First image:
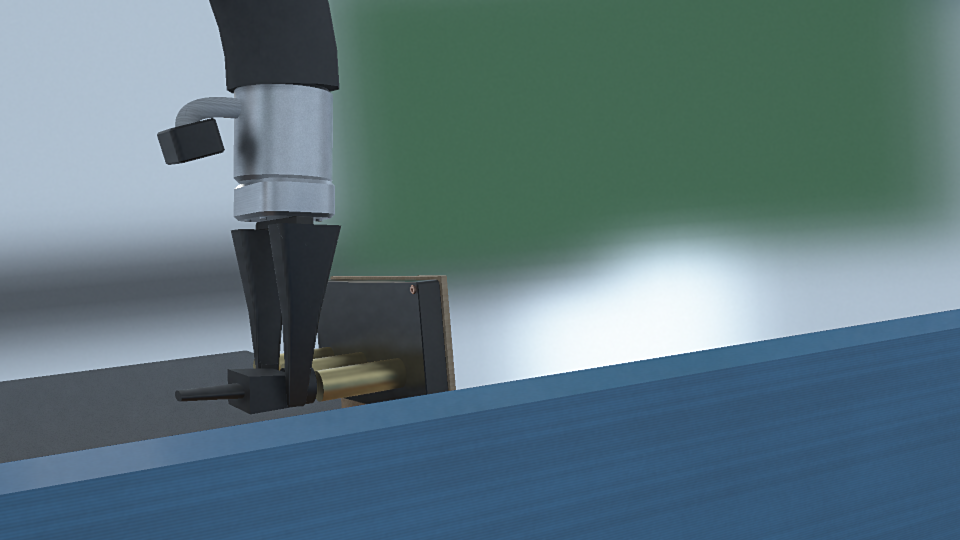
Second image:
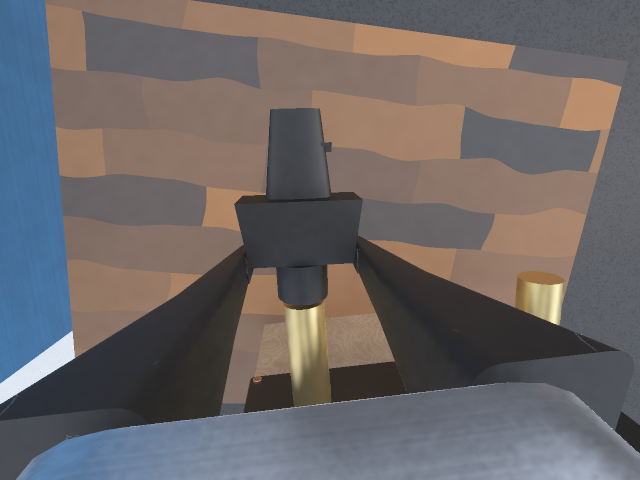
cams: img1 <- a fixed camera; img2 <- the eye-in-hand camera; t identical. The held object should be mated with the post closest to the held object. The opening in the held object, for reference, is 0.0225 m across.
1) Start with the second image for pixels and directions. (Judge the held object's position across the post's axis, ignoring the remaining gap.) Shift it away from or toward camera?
Away
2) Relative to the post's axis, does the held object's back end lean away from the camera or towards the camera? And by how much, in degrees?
towards, 3.8 deg
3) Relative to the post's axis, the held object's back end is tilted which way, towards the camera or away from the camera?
towards
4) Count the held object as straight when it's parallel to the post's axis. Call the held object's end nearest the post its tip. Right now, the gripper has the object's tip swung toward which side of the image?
Left
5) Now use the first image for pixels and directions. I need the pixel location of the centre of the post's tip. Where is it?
[317, 386]
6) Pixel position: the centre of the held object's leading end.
[311, 384]
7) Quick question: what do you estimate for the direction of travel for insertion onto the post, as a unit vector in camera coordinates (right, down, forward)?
[0.85, -0.09, 0.52]
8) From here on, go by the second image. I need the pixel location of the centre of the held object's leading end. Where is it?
[303, 293]
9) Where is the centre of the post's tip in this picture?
[303, 300]
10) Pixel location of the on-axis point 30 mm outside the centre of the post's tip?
[298, 247]
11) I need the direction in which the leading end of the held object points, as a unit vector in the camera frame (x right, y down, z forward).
[0.02, 0.96, 0.29]
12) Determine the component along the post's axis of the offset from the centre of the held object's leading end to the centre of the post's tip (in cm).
0.49 cm
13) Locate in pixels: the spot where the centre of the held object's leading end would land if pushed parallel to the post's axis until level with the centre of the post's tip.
[303, 302]
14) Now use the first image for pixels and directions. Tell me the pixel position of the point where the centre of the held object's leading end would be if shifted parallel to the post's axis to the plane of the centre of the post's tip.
[317, 383]
